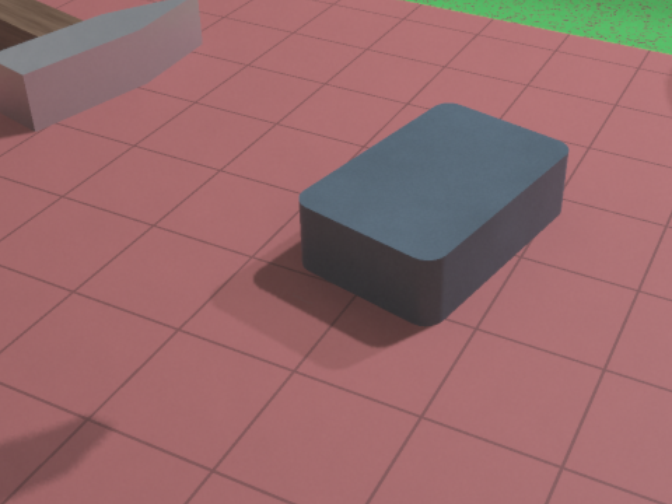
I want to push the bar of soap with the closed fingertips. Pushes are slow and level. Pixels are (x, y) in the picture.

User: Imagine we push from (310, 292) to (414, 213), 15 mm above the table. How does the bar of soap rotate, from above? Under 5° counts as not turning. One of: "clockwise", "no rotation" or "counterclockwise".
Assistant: no rotation
